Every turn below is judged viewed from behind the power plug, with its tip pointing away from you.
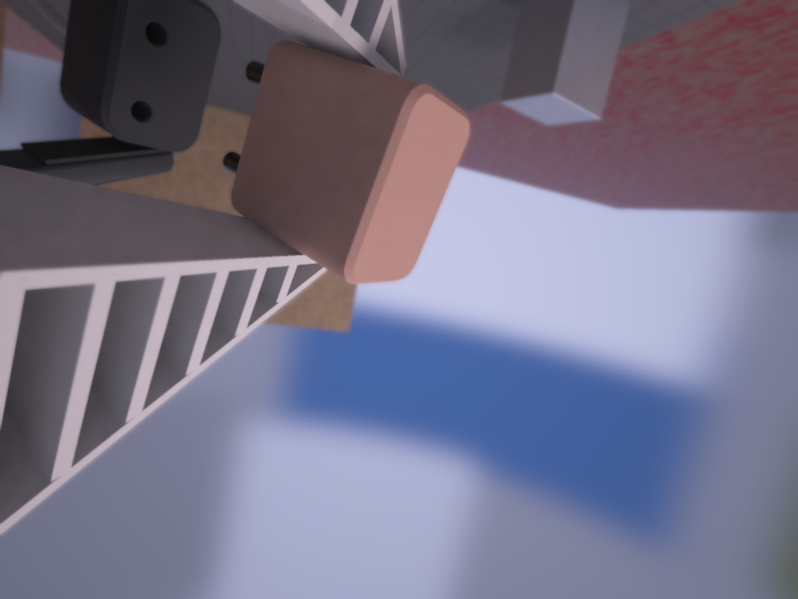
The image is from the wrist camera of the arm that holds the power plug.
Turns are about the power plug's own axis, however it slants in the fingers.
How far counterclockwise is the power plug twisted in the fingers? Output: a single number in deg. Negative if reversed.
2
